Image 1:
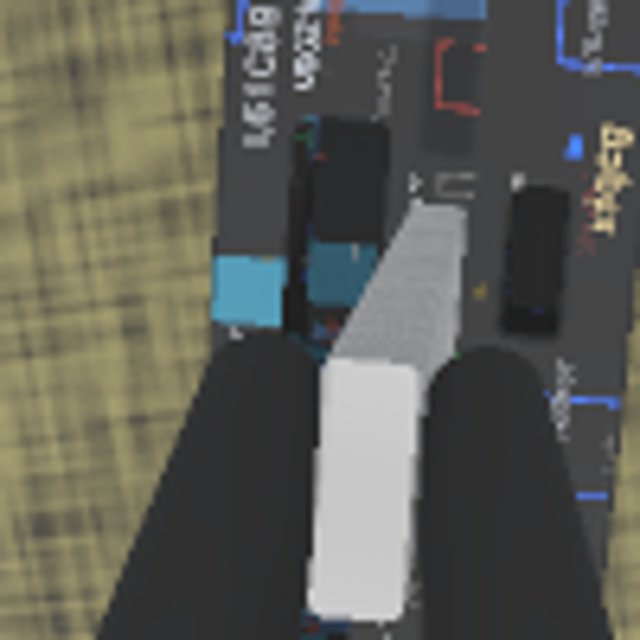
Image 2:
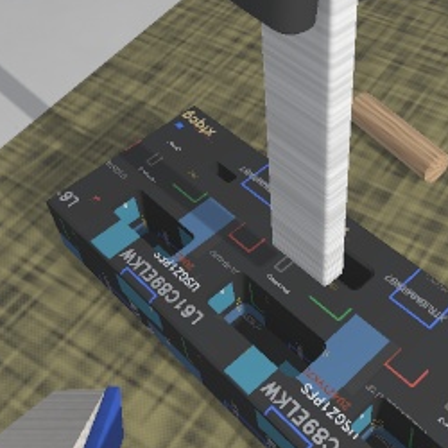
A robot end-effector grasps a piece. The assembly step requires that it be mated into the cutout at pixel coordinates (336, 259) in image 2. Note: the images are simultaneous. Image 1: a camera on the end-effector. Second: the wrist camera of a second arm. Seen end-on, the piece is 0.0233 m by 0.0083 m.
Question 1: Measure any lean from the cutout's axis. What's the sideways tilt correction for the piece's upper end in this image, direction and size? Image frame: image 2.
Left, 2.0°
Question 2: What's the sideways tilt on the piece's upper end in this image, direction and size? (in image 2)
Right, 2.0°
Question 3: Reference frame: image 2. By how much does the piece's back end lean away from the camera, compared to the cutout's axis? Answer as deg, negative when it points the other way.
0.9
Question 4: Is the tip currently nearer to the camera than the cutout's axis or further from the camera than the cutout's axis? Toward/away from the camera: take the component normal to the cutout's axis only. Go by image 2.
nearer
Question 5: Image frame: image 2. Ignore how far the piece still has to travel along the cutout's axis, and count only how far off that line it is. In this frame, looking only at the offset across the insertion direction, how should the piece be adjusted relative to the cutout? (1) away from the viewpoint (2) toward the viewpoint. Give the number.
1
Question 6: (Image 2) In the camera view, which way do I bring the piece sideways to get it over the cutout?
To the right
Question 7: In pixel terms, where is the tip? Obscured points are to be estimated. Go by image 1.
(432, 281)
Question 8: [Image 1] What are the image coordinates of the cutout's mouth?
(534, 261)
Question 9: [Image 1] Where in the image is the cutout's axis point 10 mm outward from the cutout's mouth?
(532, 270)
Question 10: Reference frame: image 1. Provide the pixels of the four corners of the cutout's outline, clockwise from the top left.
(511, 184), (570, 189), (557, 338), (499, 332)
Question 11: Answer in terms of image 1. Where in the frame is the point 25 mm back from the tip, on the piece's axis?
(422, 312)
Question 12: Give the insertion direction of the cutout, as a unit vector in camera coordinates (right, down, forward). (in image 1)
[0.08, -0.18, 0.98]
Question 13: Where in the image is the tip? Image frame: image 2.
(307, 256)
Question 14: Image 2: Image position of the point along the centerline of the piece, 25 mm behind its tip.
(307, 202)
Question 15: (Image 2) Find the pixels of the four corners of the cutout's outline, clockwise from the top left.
(300, 247), (320, 231), (374, 272), (354, 289)
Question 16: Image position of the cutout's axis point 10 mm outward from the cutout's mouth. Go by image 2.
(336, 241)
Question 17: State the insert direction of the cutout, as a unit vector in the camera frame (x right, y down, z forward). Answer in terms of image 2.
[0.05, 0.68, 0.73]
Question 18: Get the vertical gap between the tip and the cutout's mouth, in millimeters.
17.8
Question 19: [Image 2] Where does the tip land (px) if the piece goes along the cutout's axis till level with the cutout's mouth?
(309, 289)
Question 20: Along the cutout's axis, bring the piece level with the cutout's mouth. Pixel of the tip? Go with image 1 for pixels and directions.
(442, 264)
